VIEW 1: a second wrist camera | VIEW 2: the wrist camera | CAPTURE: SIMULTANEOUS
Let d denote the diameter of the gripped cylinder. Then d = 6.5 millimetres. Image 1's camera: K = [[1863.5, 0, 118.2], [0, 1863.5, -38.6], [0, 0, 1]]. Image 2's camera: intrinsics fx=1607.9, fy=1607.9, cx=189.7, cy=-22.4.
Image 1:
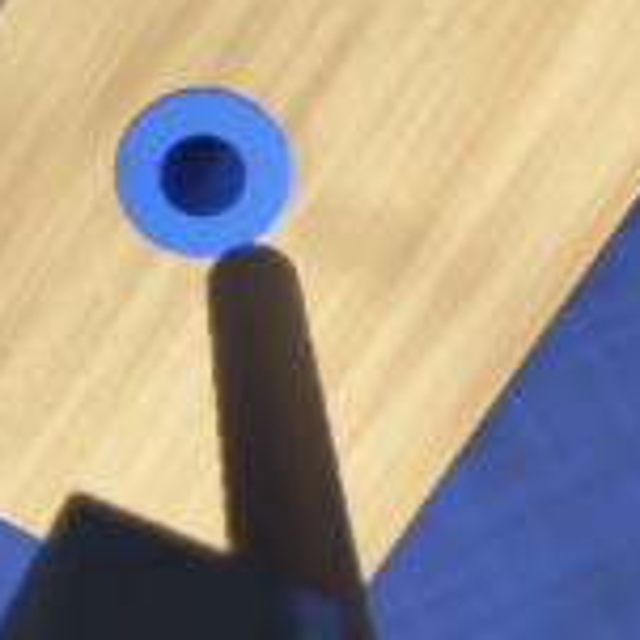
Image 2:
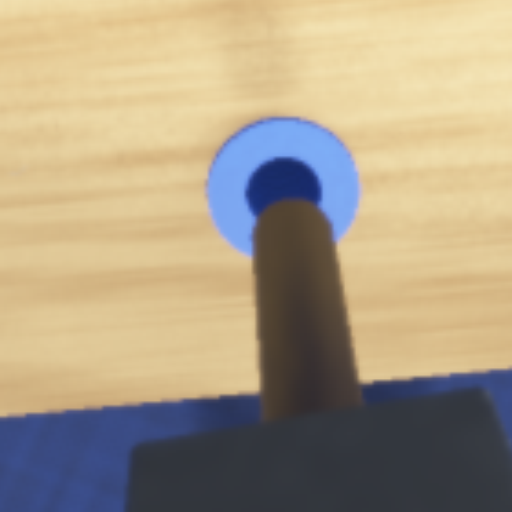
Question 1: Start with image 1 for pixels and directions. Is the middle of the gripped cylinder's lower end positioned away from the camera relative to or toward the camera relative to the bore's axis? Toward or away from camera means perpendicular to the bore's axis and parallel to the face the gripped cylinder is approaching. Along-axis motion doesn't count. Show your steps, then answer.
Image 1: tip at (252, 287), bore at (202, 176)
Image 2: tip at (292, 237), bore at (283, 193)
Let g be the gap along the axis, d the offset away from image 1's camera, and s the offset to the right in image 1
s ≈ 2.4 mm
In image 1 it looks 7.9 mm out along the axis: 0.37 g + 0.93 d - 0.02 s = 7.9
In image 2 it looks 3.5 mm out along the axis: 0.37 g - 0.53 d - 0.76 s = 3.5
Solving: g = 17.0 mm, d = 1.8 mm
Answer: away
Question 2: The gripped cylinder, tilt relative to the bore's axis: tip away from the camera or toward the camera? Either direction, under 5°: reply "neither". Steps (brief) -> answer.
If it were straight, the gripped cylinder would be seen about 25° from end-on
It's seen about 23° from end-on
Its tail end leans 25 - 23 = 2° toward the camera, so its tip points away from the camera
Answer: neither
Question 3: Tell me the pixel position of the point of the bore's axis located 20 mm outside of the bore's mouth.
(216, 287)
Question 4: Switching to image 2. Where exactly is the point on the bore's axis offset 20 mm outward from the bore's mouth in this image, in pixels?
(300, 288)
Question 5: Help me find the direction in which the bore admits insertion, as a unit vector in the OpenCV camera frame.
[-0.01, -0.24, 0.97]
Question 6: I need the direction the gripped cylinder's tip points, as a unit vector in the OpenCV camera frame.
[0.01, -0.27, 0.96]
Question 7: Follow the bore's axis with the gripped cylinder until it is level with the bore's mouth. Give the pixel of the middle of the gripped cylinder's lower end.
(279, 161)
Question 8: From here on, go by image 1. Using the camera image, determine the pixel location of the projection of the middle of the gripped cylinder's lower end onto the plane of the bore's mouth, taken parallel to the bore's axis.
(236, 193)
